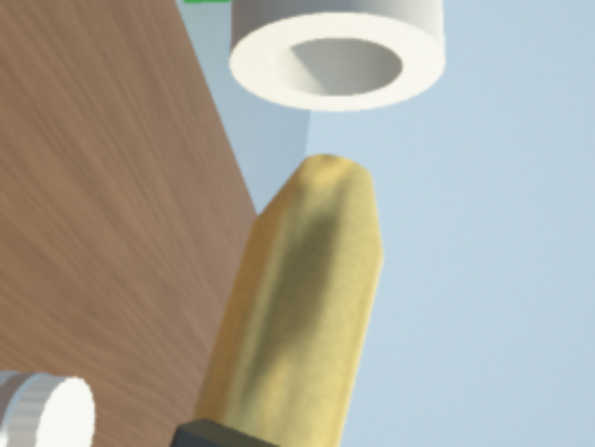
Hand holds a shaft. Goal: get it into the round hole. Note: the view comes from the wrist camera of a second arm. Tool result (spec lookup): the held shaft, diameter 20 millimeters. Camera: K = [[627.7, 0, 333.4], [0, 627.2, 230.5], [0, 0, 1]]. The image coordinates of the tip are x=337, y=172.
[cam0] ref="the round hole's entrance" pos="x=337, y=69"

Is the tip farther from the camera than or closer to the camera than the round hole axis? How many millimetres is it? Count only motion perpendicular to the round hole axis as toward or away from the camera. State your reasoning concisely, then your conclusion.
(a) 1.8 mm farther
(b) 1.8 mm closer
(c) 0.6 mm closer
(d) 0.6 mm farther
Tip at x=337, y=172, round hole at x=337, y=69
Gap along the axis ≈ 16.2 mm
Pushed straight in, it lands at x=336, y=74
Its miss has a component of 5.0 px farther from the camera
Scale that way ≈ 2.82 px/mm
Offset = 5.0 / 2.82 = 1.8 mm
So: a
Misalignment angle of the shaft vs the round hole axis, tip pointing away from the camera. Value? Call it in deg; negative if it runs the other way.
9
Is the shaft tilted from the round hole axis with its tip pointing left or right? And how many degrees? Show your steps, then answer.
Tip at x=337, y=172
30 mm back along its center line: x=284, y=362
If it were straight, that would be at x=339, y=371
The difference has a component of 53.1 px left
At about 7.06 px/mm, that's 53.1 / 7.06 = 7.5 mm
Its rear end leans asin(7.5 / 30) = 14° that way, so its tip points right
So: 14° right
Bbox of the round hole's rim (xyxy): [271, 37, 402, 96]
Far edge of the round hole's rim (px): x=337, y=96
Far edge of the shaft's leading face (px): x=336, y=187
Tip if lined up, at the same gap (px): x=338, y=169
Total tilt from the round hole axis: 17°
